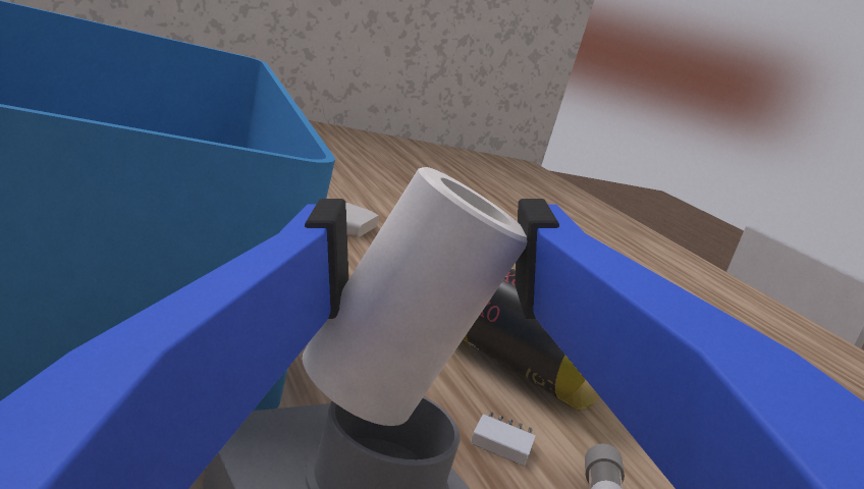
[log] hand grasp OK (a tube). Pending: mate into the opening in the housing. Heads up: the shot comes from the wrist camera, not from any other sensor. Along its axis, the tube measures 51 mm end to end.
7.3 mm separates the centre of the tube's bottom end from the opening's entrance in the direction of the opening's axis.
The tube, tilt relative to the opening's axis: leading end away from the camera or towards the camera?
towards
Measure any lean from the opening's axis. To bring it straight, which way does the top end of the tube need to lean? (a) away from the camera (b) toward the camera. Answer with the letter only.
b
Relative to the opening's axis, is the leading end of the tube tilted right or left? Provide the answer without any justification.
left
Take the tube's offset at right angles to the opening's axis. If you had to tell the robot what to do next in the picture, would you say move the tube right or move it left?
I'd say move it right.
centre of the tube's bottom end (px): (357, 382)
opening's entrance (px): (395, 420)
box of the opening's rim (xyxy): [335, 386, 454, 459]
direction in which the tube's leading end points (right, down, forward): [-0.53, 0.82, 0.21]
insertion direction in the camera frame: [-0.26, 0.92, 0.30]
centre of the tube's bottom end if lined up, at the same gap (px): (403, 393)
